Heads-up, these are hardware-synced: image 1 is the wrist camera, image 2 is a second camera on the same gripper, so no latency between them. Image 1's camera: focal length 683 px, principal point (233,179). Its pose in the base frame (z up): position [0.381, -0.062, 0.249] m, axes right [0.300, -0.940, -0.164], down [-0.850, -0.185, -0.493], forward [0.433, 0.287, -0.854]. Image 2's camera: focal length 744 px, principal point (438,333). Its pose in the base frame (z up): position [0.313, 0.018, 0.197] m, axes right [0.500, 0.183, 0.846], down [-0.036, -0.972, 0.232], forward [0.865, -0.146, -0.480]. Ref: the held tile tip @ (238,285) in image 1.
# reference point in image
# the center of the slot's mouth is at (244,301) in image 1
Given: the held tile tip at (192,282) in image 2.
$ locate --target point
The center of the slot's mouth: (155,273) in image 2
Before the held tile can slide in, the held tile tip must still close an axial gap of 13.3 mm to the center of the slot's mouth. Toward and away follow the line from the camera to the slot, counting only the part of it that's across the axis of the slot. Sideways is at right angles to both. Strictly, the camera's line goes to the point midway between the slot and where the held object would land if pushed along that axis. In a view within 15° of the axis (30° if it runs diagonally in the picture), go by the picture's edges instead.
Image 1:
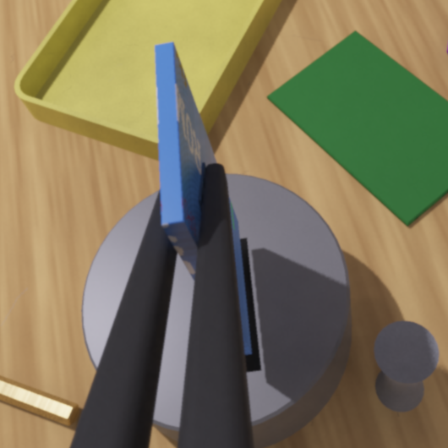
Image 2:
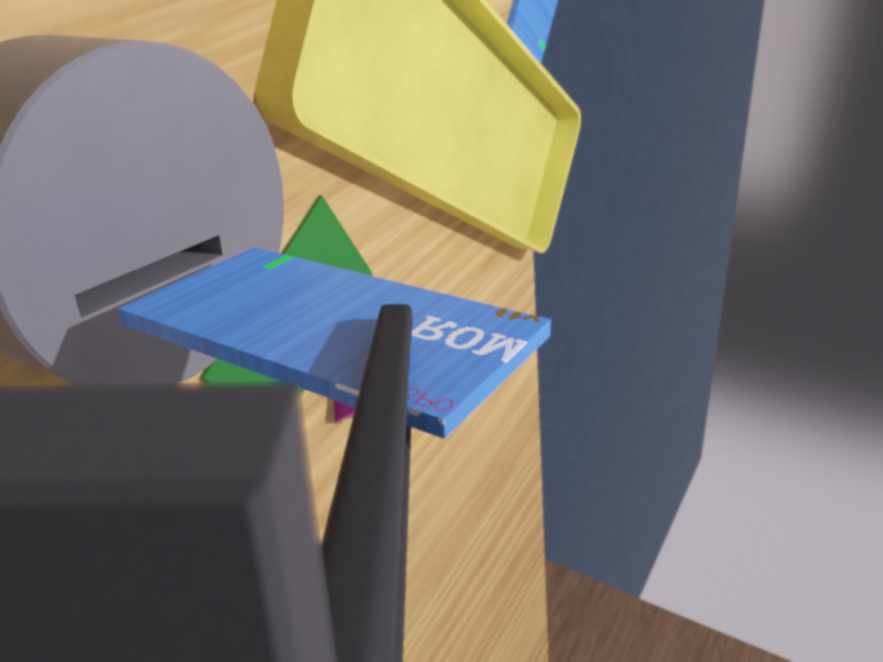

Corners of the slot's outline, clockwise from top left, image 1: (229,240), (247,237), (261,370), (241,373)
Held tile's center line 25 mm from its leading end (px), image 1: (223,253)
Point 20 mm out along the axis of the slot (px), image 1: (234,279)
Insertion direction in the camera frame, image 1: [0.16, 0.49, 0.85]
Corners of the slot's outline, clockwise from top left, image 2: (74,294), (219,234), (222,255), (80,318)
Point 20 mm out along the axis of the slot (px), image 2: (209,288)
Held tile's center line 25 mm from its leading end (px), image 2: (265,303)
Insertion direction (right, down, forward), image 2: [-0.85, -0.23, 0.48]
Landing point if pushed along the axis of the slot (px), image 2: (157,272)
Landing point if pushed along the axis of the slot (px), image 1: (244,300)
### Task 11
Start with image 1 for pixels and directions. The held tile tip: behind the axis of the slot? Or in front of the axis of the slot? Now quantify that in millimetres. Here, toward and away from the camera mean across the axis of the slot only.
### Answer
0.5 mm behind
